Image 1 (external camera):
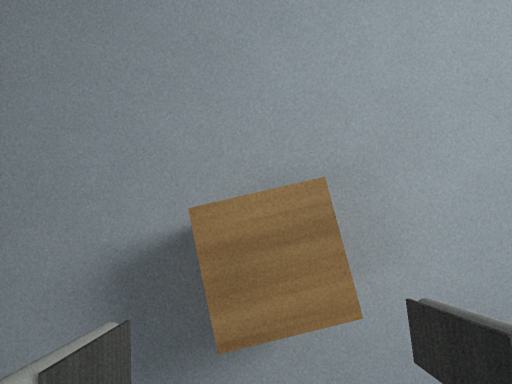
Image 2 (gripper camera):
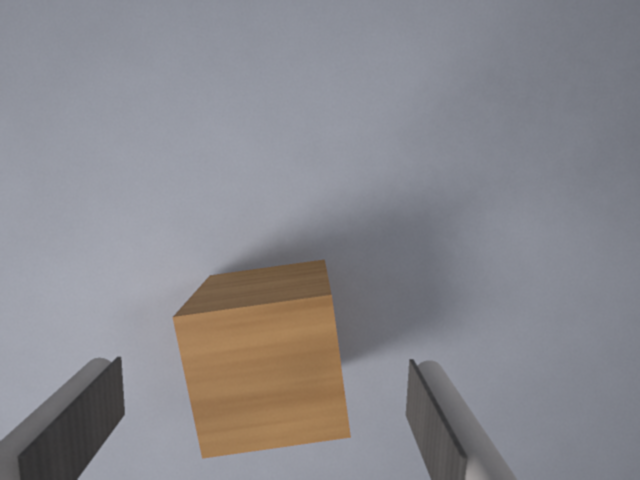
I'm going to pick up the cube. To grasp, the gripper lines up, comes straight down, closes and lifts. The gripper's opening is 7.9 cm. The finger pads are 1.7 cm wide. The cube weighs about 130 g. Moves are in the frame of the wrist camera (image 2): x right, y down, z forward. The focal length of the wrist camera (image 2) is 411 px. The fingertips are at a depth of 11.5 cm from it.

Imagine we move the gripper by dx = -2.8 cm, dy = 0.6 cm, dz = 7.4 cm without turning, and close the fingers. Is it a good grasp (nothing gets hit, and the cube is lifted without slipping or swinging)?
No

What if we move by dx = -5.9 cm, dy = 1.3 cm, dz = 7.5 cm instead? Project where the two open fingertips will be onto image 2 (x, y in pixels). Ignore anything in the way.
(74, 356) and (247, 357)

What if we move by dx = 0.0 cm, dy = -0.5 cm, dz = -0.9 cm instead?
(107, 377) and (414, 379)
